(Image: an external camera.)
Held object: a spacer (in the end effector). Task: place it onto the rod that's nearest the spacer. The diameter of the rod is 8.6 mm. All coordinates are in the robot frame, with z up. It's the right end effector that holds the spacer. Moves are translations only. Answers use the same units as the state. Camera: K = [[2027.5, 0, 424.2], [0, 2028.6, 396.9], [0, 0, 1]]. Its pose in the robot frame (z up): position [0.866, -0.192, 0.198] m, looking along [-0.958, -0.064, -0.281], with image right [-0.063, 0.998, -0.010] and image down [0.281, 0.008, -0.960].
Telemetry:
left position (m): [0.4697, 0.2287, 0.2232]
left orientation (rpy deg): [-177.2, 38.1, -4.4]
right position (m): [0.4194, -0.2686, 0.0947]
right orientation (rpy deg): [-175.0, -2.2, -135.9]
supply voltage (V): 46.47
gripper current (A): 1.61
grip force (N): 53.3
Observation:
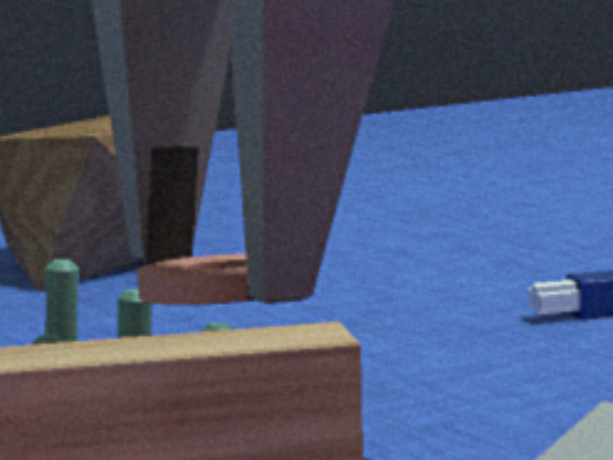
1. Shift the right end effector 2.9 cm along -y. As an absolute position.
[0.4194, -0.2976, 0.0947]
